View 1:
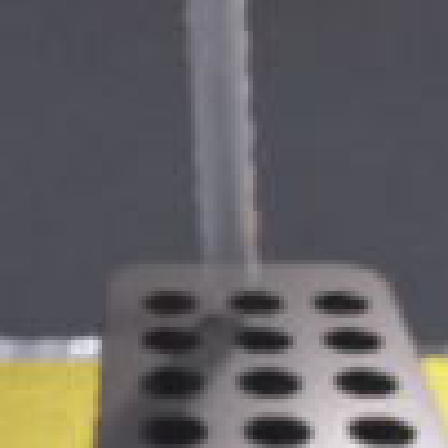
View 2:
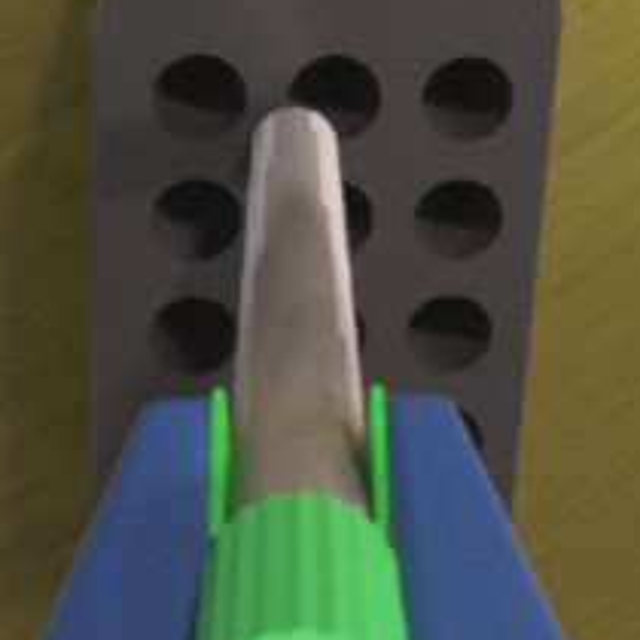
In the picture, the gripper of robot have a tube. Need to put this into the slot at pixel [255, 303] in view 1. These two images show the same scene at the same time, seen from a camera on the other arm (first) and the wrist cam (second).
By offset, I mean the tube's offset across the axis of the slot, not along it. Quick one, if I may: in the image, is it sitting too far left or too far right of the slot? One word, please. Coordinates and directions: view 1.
left
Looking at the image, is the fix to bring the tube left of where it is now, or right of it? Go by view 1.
The fix is to bring it right.
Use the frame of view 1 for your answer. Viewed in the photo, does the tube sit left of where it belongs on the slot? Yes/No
Yes
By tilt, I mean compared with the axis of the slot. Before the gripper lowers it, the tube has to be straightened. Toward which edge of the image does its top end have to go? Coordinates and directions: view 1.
Right
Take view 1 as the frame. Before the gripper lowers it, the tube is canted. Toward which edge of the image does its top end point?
Left
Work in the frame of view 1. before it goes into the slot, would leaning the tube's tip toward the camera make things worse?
yes
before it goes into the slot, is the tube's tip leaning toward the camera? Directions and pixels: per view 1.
yes
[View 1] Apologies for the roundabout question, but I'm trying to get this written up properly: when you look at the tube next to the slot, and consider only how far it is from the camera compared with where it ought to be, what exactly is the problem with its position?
It's too close to the camera
